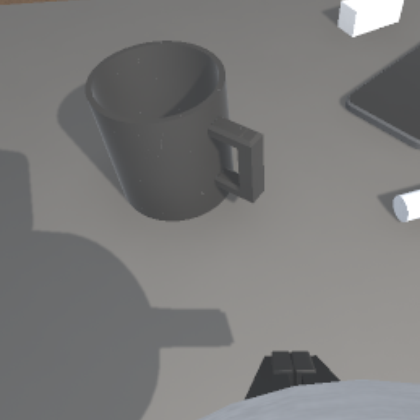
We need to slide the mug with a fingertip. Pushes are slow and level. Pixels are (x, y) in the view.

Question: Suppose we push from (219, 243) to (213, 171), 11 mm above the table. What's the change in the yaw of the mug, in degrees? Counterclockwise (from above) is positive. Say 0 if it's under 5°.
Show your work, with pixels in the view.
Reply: In the view, it goes mostly up.
The center of mass is at (178, 144). Projected to the push's height, it's at (183, 170).
The push's line passes right of the center of mass.
Pushing up, right of the center of mass, turns it counterclockwise.
Answer: 20
